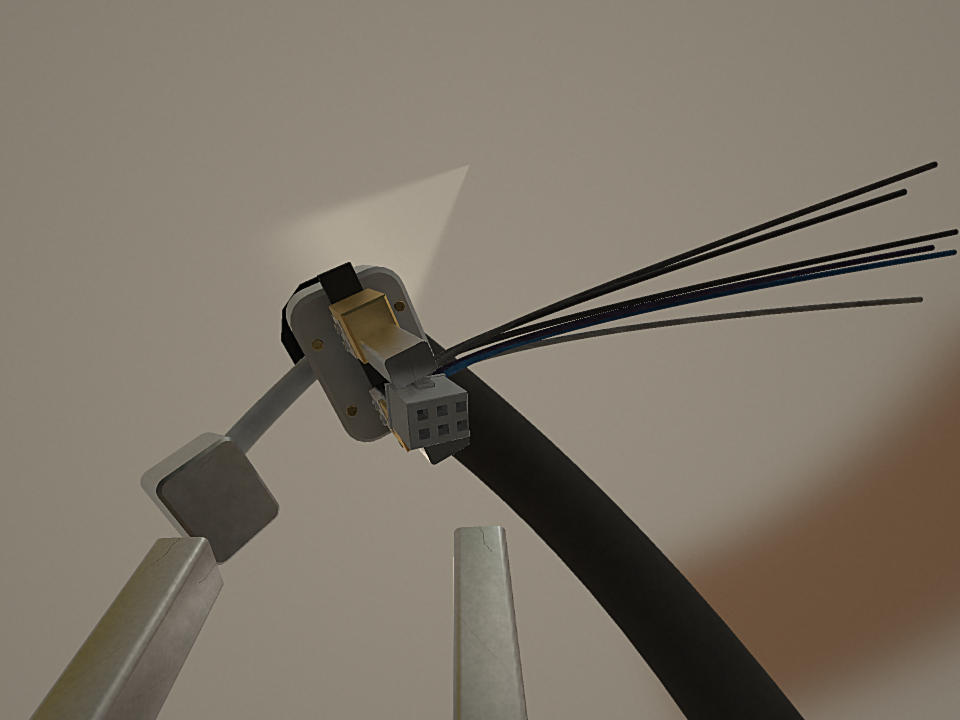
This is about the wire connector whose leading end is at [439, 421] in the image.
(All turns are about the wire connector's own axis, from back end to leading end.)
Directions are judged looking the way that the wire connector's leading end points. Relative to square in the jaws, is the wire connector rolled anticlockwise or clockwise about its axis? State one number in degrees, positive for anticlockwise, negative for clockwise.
19

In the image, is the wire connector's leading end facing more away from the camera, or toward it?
toward

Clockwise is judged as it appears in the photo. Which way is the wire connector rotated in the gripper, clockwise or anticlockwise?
clockwise

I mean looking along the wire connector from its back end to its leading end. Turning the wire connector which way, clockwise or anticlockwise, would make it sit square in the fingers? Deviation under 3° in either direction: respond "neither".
clockwise
